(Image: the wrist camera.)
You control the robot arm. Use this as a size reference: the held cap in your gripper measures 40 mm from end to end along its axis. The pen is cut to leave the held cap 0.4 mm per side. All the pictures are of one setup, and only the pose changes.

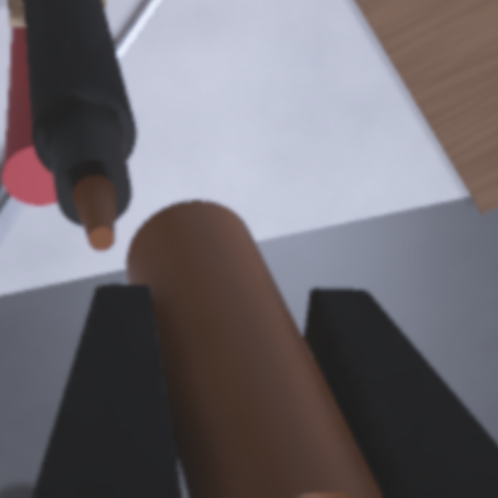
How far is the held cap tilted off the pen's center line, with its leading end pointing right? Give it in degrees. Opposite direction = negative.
-3

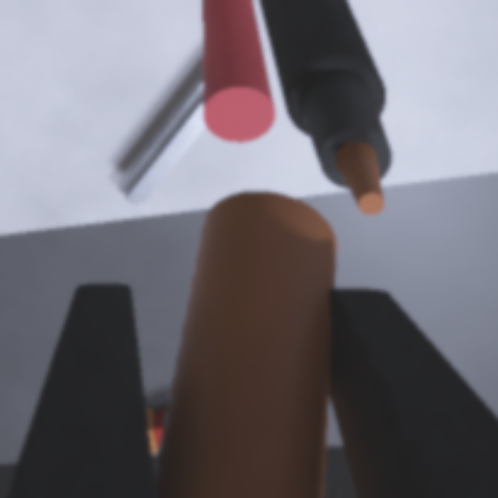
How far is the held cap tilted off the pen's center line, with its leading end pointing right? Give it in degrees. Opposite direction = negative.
14

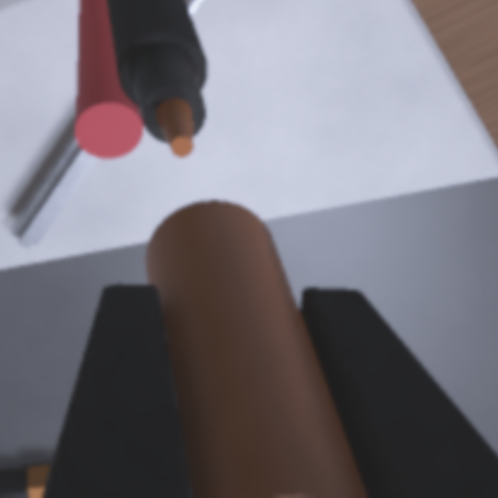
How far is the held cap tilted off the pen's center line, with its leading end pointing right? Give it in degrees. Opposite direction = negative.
0

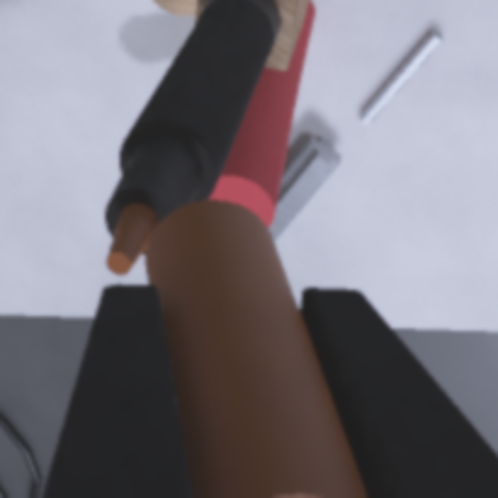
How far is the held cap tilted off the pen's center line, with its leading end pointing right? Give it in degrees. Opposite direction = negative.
-19

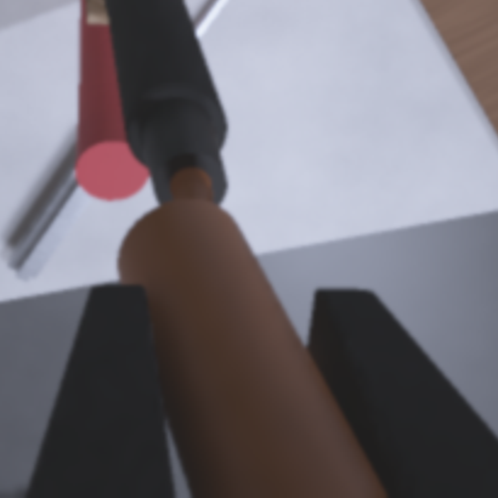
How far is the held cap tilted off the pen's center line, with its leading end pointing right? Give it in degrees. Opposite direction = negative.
-7

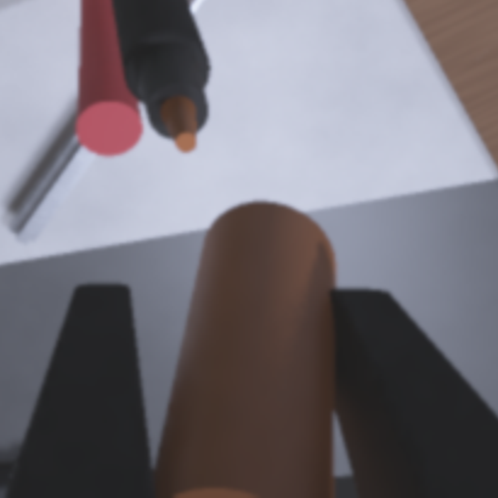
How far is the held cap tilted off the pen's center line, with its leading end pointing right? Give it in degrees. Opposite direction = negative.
15
